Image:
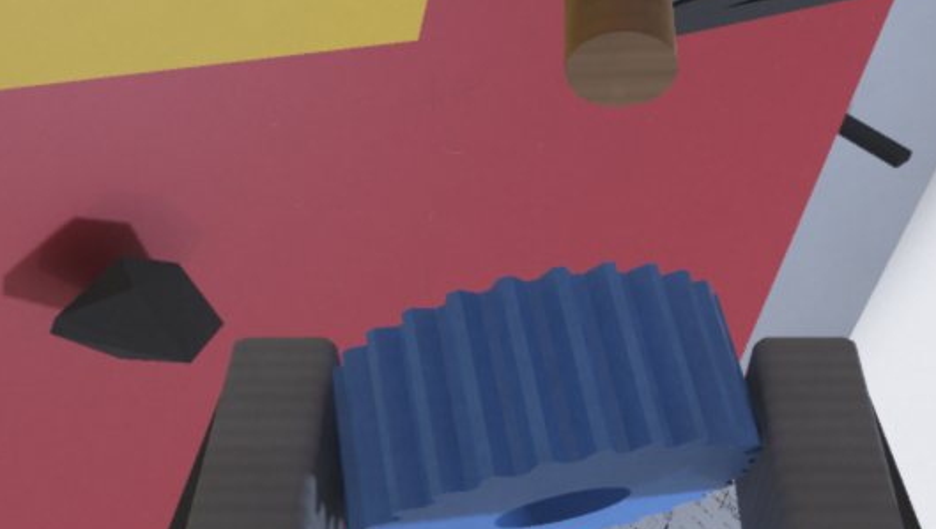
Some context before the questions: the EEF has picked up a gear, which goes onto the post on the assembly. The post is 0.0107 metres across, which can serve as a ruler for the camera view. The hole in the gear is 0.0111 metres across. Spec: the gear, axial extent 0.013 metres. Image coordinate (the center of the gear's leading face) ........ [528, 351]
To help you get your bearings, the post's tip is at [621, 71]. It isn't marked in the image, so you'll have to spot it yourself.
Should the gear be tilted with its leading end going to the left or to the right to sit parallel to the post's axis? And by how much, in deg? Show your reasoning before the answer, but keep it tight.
Leading end at [528, 351]
10 mm back along its center line: [553, 467]
If it were straight, that would be at [526, 467]
The difference has a component of 26.5 px to the right
At about 12.55 px/mm, that's 26.5 / 12.55 = 2.1 mm
Its back end leans asin(2.1 / 10) = 12° that way, so its leading end points to the left
Answer: 12° right
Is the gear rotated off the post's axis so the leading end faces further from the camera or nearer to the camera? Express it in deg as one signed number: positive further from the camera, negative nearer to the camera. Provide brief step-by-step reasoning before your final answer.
If it were straight, the gear would be seen about 65° from end-on
It's seen about 71° from end-on
Its back end leans 71 - 65 = 6° further from the camera, so its leading end points nearer to the camera
Answer: -6
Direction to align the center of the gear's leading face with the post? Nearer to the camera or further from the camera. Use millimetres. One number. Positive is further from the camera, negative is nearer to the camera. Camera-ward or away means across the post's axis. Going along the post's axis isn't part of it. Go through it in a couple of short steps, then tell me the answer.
Leading end at [528, 351], post at [621, 71]
Gap along the axis ≈ 26.5 mm
Pushed straight on, it lands at [531, 107]
Its miss has a component of 33.6 px further from the camera
Scale that way ≈ 6.69 px/mm
Offset = 33.6 / 6.69 = 5.0 mm
Answer: -5.0
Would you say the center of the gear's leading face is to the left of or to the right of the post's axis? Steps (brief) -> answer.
Leading end at [528, 351], post at [621, 71]
Gap along the axis ≈ 26.5 mm
Pushed straight on, it lands at [531, 107]
Its miss has a component of 91.1 px to the left
Scale that way ≈ 10.3 px/mm
Offset = 91.1 / 10.3 = 8.8 mm
Answer: Left
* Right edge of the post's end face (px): [678, 69]
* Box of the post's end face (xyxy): [565, 31, 678, 107]
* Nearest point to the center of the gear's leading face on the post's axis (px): [635, 323]
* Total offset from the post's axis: 10.2 mm
